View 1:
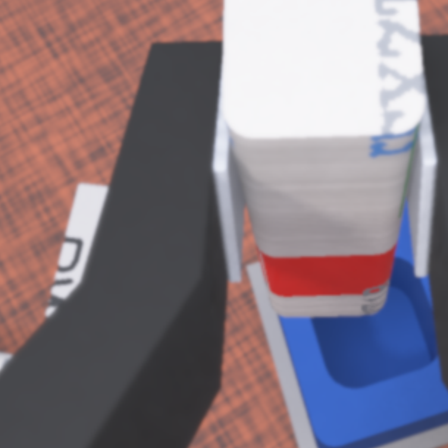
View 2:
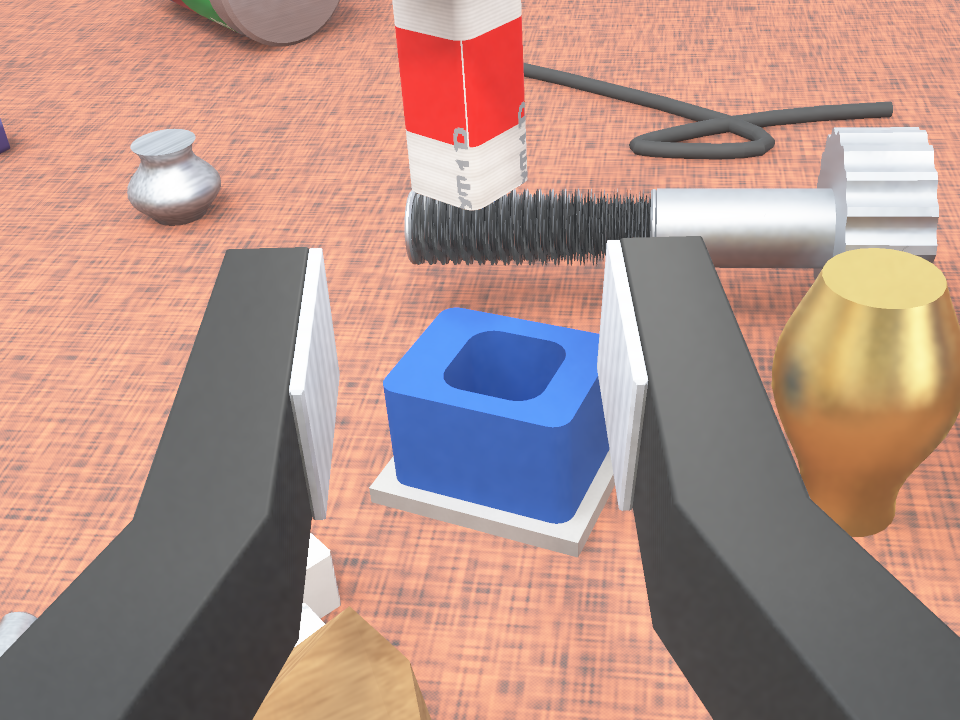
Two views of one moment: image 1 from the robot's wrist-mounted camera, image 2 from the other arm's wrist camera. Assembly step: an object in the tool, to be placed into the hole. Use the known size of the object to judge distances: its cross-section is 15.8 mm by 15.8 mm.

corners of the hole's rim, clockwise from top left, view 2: (478, 326), (573, 345), (534, 405), (434, 383)
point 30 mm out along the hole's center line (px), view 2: (496, 232)
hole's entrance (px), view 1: (373, 320)
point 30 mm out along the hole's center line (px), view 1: (380, 274)
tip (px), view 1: (326, 259)
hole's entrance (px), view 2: (505, 364)
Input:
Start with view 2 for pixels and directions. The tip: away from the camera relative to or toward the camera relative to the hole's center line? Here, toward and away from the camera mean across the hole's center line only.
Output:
toward
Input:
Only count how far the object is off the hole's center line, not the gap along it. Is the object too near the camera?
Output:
Yes
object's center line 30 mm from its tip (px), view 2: (457, 11)
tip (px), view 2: (469, 183)
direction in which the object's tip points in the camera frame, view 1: [0.00, 0.39, 0.92]
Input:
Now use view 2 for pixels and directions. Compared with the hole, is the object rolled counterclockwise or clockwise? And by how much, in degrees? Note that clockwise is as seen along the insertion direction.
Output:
clockwise, 15.7 degrees
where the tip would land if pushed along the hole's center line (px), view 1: (328, 330)
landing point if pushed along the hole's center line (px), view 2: (485, 386)
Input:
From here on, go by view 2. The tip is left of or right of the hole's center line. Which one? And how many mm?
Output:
left, 4.2 mm
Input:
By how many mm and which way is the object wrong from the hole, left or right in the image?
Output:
4.2 mm left
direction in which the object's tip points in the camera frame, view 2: [0.06, 0.81, 0.58]
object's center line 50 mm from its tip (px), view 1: (323, 105)
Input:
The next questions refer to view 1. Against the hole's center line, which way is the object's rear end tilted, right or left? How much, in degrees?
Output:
right, 0.1 degrees
